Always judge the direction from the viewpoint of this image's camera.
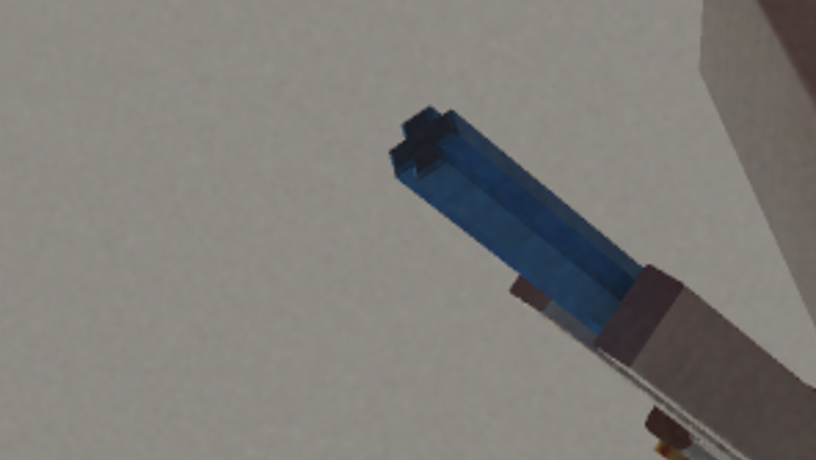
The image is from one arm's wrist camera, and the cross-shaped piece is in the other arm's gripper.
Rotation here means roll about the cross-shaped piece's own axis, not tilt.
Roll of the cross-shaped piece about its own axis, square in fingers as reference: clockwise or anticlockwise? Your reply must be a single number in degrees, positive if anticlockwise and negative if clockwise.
-31.3
